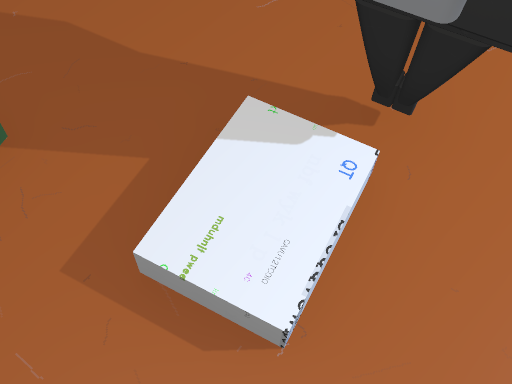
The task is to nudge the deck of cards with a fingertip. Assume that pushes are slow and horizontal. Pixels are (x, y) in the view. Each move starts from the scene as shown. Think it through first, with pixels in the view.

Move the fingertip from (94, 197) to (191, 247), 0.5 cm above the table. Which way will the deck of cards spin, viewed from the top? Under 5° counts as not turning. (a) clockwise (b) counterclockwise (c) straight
Center of mass: (264, 209)
Looking along the push, its line passes 2.8 cm right of the center of mass.
Pushing on the right turns it counterclockwise.
Answer: b

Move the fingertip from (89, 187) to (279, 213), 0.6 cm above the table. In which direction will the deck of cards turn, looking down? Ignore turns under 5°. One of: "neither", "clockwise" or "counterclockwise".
Center of mass: (264, 209)
Looking along the push, its line passes 0.1 cm left of the center of mass.
That leaves almost no lever to turn it.
Answer: neither

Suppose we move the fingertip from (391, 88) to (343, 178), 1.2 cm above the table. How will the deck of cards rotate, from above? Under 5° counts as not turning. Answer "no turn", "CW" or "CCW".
Center of mass: (264, 209)
Looking along the push, its line passes 2.4 cm left of the center of mass.
Pushing on the left turns it clockwise.
Answer: CW

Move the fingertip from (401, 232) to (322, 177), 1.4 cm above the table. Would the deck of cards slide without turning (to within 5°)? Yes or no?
Center of mass: (264, 209)
Looking along the push, its line passes 2.7 cm right of the center of mass.
Pushing on the right turns it counterclockwise.
Answer: No

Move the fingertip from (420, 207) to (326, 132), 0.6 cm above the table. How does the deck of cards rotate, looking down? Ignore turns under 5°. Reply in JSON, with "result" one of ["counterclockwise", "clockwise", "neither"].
Center of mass: (264, 209)
Looking along the push, its line passes 5.3 cm right of the center of mass.
Pushing on the right turns it counterclockwise.
Answer: {"result": "counterclockwise"}
